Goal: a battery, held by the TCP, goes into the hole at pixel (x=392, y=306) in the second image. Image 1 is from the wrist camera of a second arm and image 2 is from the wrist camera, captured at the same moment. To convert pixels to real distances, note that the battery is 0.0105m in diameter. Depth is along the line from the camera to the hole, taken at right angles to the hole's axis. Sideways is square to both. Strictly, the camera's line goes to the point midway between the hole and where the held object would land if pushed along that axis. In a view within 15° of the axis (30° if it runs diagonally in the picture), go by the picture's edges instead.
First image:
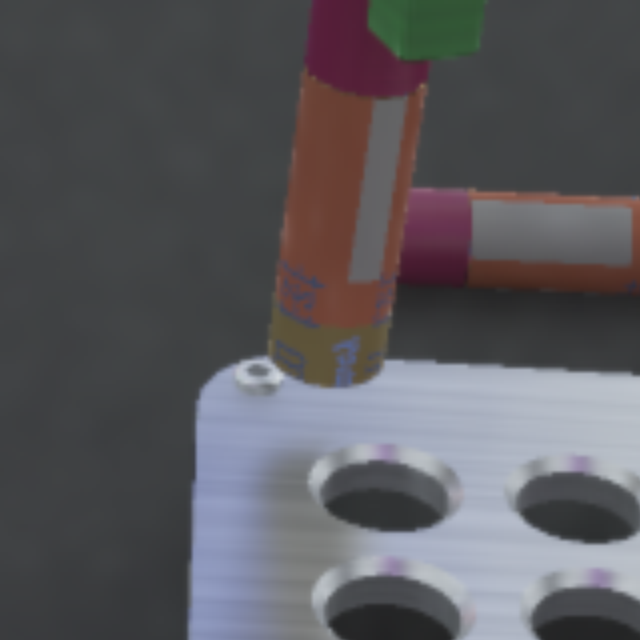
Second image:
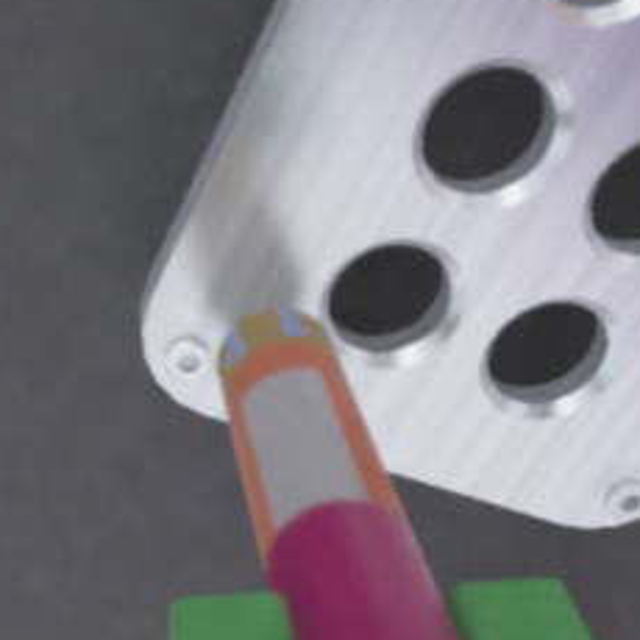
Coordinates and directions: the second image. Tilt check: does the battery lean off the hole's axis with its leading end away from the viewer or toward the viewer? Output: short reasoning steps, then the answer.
If it were straight, the battery would be seen about 33° from end-on
It's seen about 31° from end-on
Its back end leans 33 - 31 = 2° toward the viewer, so its leading end points away from the viewer
So: away
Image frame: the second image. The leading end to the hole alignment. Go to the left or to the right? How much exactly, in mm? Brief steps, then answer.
Leading end at (273, 358), hole at (392, 306)
Gap along the axis ≈ 6.2 mm
Pushed straight in, it lands at (263, 323)
Its miss has a component of 126.6 px to the left
Scale that way ≈ 11.04 px/mm
Offset = 126.6 / 11.04 = 11.5 mm
So: right, 11.5 mm
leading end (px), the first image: (325, 360)
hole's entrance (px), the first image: (386, 486)
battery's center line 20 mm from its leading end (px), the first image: (353, 161)
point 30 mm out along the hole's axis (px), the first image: (421, 186)
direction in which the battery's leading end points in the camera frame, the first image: [-0.12, 0.81, 0.57]
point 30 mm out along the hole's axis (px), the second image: (491, 508)
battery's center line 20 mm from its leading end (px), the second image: (316, 488)
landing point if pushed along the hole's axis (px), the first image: (319, 417)
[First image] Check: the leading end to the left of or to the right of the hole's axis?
left
